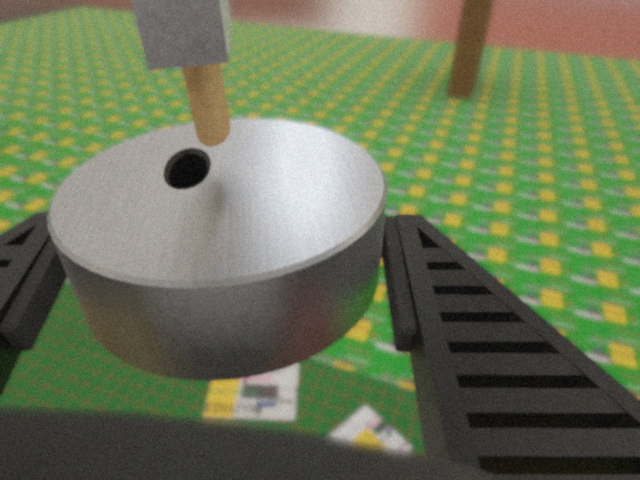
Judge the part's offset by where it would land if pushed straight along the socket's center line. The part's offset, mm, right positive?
4.7 mm
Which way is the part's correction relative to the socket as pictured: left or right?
Left
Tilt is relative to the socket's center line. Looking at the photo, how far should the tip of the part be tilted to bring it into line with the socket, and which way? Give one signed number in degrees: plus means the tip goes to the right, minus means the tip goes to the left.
-3°
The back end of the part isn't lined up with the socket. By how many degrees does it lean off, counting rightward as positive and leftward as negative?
-3°
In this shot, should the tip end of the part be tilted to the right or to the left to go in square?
It should be tilted to the left.
